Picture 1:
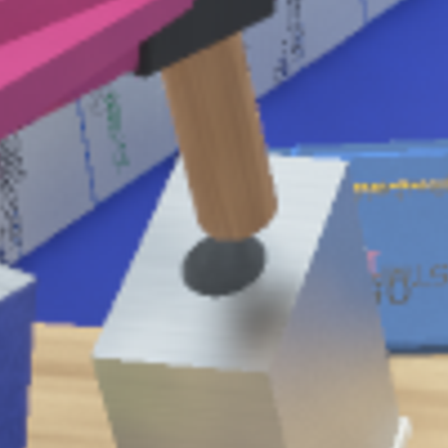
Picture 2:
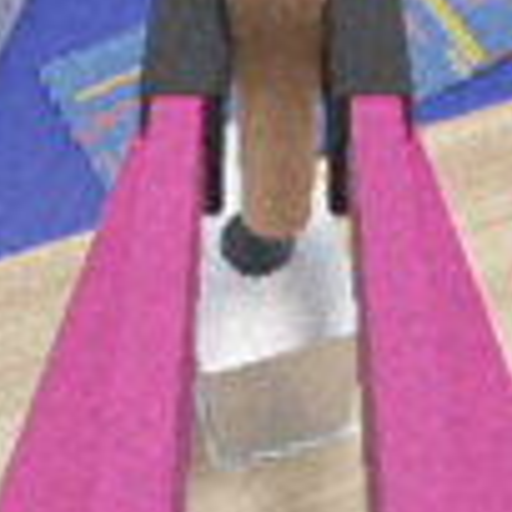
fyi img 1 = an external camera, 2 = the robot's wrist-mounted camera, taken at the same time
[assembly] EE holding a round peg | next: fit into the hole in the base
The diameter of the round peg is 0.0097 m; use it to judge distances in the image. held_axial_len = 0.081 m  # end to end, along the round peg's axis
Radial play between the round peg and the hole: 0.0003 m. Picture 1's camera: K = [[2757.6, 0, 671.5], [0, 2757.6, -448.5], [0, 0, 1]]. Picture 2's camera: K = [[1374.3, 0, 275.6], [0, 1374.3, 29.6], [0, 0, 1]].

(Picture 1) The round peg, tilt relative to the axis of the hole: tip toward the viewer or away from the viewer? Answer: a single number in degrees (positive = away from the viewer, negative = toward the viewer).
0
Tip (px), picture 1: [237, 209]
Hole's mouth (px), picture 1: [223, 263]
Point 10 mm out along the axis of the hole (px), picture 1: [209, 204]
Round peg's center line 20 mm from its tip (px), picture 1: [208, 85]
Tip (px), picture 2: [276, 204]
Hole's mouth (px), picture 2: [257, 241]
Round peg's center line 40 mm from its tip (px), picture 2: [276, 47]
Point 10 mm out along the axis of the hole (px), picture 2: [256, 211]
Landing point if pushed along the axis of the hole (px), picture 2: [276, 230]
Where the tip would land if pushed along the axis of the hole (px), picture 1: [249, 260]

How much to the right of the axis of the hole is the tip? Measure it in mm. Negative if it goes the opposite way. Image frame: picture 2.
2.7

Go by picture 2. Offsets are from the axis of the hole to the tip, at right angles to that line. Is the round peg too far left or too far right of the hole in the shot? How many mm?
Right, 2.7 mm
